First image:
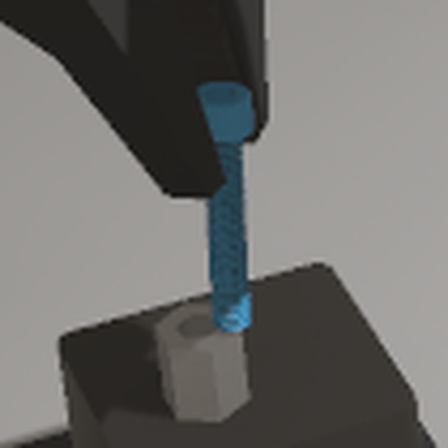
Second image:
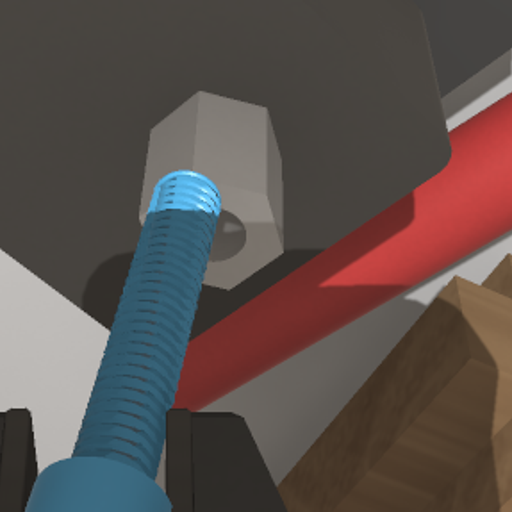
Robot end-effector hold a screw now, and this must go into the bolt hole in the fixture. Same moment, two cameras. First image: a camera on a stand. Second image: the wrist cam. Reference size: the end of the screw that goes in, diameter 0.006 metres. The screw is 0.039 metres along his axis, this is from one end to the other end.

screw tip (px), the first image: [231, 322]
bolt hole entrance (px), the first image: [198, 326]
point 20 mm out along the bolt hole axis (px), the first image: [184, 218]
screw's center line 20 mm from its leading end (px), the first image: [225, 206]
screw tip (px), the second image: [188, 196]
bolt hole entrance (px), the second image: [211, 235]
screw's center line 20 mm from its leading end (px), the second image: [142, 360]
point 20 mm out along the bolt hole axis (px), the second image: [201, 405]
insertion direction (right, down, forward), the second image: [0.08, -0.56, 0.82]
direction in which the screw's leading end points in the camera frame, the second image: [0.19, -0.55, 0.81]
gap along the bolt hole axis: 0 mm
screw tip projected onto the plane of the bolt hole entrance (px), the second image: [188, 192]
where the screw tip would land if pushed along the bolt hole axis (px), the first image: [231, 324]
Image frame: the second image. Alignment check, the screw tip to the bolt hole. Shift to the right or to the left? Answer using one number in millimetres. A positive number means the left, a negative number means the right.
-2
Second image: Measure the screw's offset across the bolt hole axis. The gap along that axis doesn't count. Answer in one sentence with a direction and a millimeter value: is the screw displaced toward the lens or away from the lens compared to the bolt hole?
It is displaced 5 mm toward the lens.
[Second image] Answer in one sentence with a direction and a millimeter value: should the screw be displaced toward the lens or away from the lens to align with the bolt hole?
It should be displaced 5 mm away from the lens.
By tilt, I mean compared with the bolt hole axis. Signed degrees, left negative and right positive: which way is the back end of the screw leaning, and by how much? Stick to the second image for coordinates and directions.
-7°
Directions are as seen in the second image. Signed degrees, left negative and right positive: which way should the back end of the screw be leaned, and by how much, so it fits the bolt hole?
+7°
